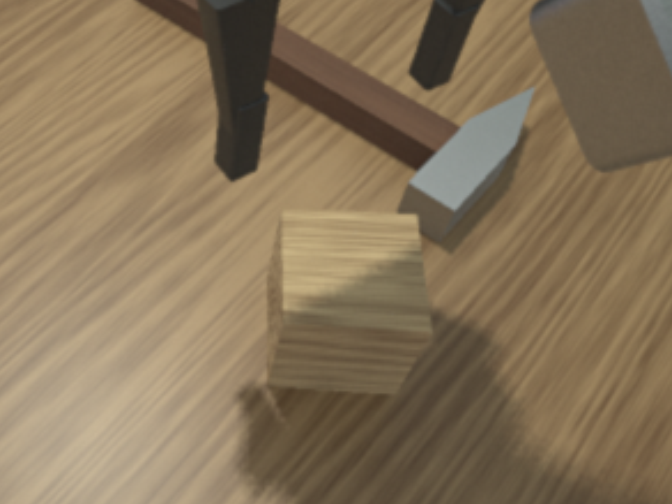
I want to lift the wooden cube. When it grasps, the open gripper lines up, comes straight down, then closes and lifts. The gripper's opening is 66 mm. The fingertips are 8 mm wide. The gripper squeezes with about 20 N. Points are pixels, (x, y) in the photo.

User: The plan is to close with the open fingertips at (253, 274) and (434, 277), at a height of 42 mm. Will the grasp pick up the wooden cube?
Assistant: Yes.
